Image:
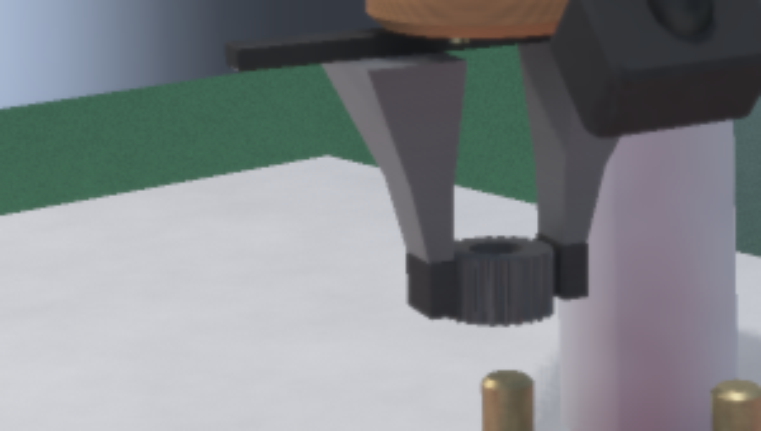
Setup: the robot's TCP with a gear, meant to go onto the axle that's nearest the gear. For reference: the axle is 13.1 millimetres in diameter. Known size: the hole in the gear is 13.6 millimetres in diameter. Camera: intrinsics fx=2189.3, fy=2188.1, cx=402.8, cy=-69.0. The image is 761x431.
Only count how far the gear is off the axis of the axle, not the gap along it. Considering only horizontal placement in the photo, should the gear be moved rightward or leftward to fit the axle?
It should be moved rightward.
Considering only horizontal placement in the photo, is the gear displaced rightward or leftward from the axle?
It's displaced leftward.
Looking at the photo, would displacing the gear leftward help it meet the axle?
No
